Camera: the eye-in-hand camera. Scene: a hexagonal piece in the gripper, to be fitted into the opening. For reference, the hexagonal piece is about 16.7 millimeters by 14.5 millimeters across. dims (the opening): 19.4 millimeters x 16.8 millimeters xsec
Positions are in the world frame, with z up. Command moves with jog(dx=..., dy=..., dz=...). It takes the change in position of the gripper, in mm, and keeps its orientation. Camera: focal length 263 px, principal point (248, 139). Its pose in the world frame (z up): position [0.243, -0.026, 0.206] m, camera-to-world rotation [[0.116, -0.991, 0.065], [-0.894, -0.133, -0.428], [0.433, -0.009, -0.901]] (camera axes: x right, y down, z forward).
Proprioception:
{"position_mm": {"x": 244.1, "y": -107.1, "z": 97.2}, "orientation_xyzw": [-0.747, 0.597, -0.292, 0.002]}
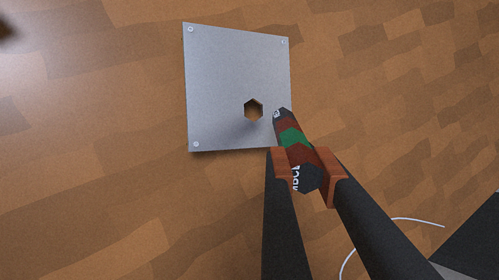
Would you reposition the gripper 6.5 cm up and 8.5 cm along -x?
jog(dx=-85.0, dy=0.0, dz=65.0)

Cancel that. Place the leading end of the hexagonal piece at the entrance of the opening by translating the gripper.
jog(dx=5.3, dy=14.1, dz=-21.0)
